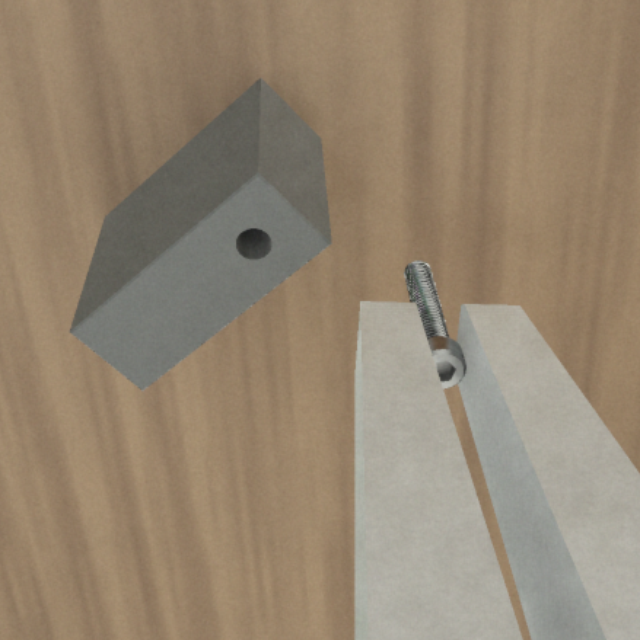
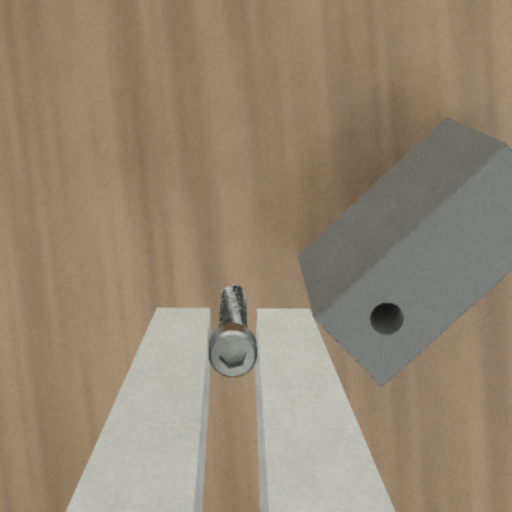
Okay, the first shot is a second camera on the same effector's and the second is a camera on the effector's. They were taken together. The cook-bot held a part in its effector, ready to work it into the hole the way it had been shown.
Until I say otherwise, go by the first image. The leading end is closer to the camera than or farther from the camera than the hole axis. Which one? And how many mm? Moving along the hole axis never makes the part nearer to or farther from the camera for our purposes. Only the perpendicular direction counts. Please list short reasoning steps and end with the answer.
The first image: leading end at (417, 271), hole at (253, 244)
The second image: leading end at (233, 296), hole at (386, 318)
Let g be the gap along the axis, d the offset away from the first image's camera, and s the offset to the right in the first image
s ≈ 22.7 mm
In the first image it looks 3.1 mm out along the axis: 0.49 g + 0.86 d - 0.14 s = 3.1
In the second image it looks -12.9 mm out along the axis: 0.36 g - 0.88 d - 0.31 s = -12.9
Solving: g = 0.7 mm, d = 6.9 mm
Answer: Farther, 6.9 mm
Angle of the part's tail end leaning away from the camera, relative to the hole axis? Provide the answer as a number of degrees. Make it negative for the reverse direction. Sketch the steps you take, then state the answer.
If it were straight, the part would be seen about 32° from end-on
It's seen about 32° from end-on
Its tail end leans 32 - 32 = 0°
Answer: 0
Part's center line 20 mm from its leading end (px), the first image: (437, 353)
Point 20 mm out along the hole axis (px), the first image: (251, 322)
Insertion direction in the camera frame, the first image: [0.03, -0.51, 0.86]
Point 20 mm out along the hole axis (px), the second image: (412, 369)
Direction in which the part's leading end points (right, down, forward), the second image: [-0.01, -0.14, 0.99]
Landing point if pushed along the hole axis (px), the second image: (233, 295)
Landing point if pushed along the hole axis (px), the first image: (417, 269)
